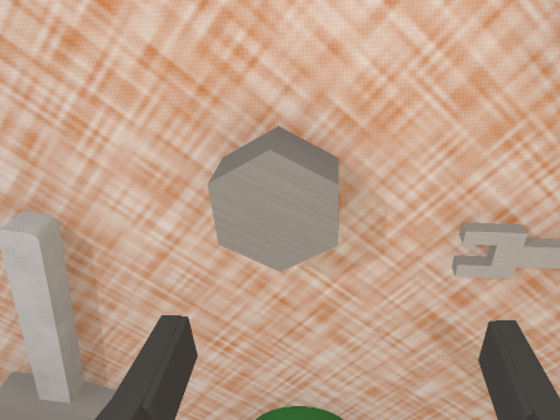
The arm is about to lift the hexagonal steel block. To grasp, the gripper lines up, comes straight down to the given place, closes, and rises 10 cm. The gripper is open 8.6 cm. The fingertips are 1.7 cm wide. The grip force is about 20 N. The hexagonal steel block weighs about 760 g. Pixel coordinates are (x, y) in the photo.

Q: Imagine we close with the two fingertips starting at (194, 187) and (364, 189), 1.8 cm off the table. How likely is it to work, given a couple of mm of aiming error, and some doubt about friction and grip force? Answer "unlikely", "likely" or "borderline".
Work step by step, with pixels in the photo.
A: Way in: clear.
The fingers overlap it by 1.1 cm from their tips.
Width at the pads: 6.1 cm
Once gripped, the pads press on it head-on.
Weight: about 760 g
Center of mass: (279, 200), 0.9 cm horizontally from the middle of where it's gripped
The pads can hold that.
Answer: likely
